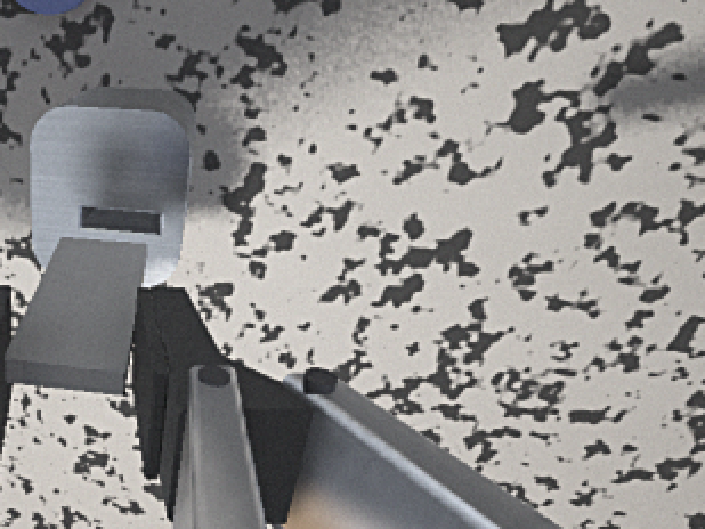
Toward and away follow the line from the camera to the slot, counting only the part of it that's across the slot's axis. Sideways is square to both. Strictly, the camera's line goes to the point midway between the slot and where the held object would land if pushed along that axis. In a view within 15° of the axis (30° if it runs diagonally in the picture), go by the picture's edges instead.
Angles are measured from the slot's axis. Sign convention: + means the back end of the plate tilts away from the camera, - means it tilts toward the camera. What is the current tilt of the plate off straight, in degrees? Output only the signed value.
+3
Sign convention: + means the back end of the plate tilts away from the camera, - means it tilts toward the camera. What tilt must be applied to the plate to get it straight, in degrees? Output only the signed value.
-3
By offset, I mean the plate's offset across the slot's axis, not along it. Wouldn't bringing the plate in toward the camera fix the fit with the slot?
Yes
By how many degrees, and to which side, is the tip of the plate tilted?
4° to the left
